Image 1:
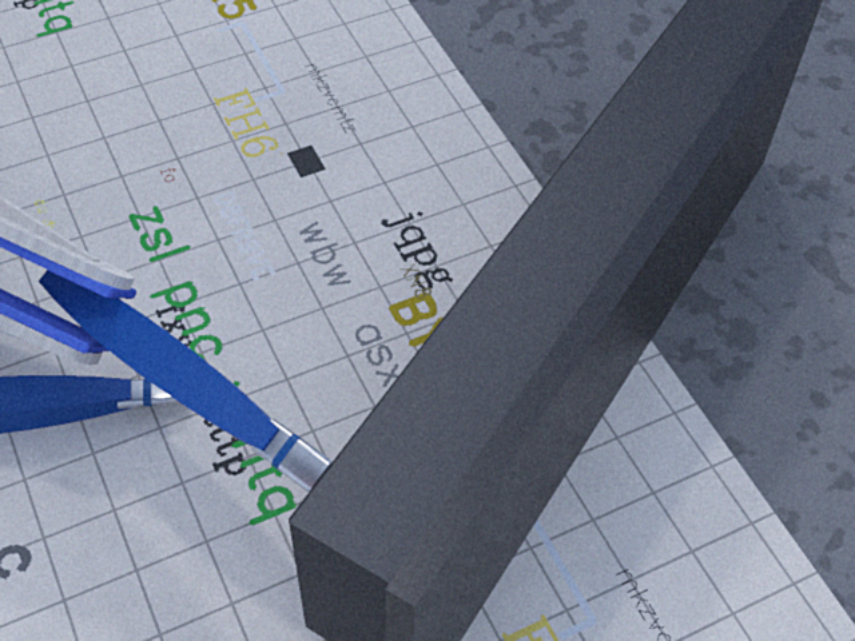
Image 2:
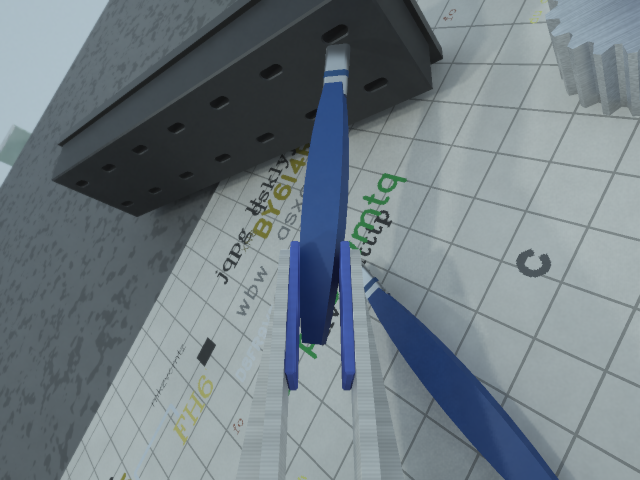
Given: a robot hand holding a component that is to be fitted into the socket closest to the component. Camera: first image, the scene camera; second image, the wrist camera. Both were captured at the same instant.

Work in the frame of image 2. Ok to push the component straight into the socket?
No. Tilt the component's back end 2.8° right and 12.5° towards the camera, pivoting on its tip. Twist it 20.6° counterclockwise, as seen from its back end. Shift the component 1.0 mm left and 1.3 mm towards the camera. Then push it straight in.
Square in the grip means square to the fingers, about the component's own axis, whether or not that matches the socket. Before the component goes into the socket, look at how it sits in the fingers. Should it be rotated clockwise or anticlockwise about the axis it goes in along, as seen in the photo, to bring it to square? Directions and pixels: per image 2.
It should be rotated clockwise.
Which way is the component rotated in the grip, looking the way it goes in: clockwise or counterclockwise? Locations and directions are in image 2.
counterclockwise
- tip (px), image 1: (322, 478)
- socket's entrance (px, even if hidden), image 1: (337, 482)
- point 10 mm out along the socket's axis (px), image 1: (291, 455)
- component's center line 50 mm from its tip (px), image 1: (143, 345)
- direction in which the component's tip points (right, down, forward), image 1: [0.74, 0.46, -0.49]
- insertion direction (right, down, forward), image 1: [0.85, 0.44, -0.29]
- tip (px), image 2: (338, 47)
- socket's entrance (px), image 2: (335, 34)
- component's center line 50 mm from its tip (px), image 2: (324, 219)
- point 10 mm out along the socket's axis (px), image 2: (334, 61)
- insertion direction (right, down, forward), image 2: [0.04, -0.91, 0.41]
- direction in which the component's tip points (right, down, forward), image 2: [0.08, -0.98, 0.20]
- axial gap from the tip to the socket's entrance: 3.3 mm
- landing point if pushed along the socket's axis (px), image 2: (338, 38)
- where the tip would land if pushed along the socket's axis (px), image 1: (337, 487)
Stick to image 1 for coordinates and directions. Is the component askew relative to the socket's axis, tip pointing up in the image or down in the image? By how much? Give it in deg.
down, 5.5°
